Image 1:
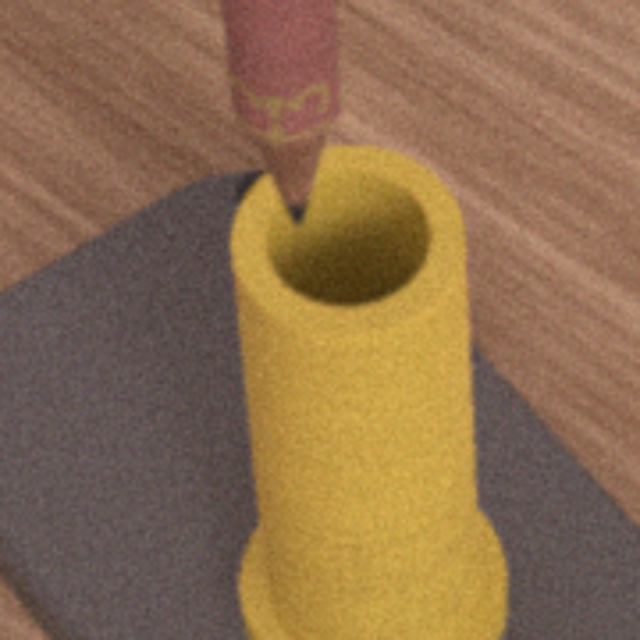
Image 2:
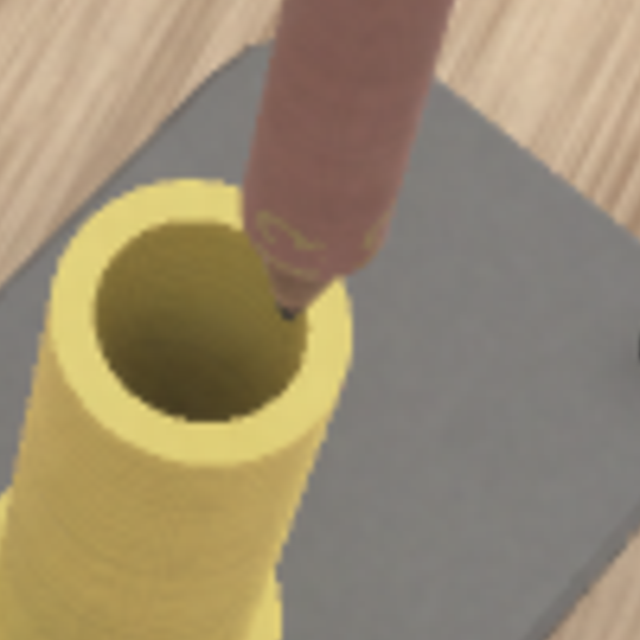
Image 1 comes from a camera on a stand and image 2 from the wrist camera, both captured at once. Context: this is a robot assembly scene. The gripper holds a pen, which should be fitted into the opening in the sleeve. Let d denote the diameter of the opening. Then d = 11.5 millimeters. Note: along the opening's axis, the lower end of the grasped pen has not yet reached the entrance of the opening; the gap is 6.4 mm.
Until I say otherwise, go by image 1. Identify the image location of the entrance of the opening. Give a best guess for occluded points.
(348,238)

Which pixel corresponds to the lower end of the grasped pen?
(298,221)

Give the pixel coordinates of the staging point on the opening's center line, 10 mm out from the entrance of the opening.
(341,151)

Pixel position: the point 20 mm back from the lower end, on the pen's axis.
(280,30)

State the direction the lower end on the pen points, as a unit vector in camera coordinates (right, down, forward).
[0.04, 0.66, 0.75]

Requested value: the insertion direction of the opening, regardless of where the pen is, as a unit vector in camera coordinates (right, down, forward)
[0.04, 0.63, 0.78]

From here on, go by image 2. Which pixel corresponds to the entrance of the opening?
(200,319)

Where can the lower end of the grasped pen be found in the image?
(288,315)

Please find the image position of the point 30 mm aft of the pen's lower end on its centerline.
(354,52)

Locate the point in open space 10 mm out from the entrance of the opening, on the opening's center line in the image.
(223,240)

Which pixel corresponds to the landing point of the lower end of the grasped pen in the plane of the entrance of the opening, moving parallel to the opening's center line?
(272,364)

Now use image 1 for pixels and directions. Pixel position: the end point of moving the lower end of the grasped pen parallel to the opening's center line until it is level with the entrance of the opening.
(302,276)

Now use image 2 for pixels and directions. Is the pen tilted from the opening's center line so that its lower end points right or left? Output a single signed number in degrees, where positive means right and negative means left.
2

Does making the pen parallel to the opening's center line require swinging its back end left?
no

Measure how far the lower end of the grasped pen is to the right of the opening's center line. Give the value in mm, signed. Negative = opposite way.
4.2

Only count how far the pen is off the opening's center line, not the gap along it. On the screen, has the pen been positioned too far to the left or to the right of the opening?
It has been positioned too far to the right.

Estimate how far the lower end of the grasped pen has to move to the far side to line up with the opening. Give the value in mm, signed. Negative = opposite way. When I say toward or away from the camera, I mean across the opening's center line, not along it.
1.1
